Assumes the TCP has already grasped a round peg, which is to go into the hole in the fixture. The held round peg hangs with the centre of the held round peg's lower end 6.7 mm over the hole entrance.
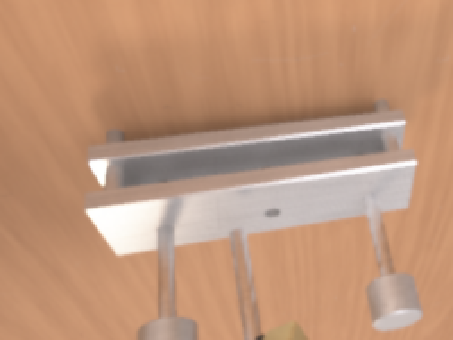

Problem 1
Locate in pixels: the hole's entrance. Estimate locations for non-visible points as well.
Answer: [272, 213]
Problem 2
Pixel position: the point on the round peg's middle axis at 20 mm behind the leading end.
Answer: [245, 288]
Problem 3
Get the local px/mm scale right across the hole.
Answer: 3.3
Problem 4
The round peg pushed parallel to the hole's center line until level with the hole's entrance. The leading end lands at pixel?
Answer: [235, 208]
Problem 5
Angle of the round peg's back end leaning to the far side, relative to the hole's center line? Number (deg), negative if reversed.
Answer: -2
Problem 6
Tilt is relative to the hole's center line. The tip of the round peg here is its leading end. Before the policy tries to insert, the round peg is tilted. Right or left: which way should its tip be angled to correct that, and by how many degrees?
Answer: Right, 3 degrees
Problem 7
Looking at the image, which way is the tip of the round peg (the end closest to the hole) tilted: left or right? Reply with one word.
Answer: left
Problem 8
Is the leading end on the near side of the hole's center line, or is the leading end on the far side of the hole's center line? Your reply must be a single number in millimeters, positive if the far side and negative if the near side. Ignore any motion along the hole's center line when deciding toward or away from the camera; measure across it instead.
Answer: -5.9
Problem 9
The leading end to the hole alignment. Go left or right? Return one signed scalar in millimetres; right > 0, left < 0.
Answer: +10.8
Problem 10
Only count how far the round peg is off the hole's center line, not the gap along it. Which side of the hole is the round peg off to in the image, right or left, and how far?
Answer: Left, 10.8 mm
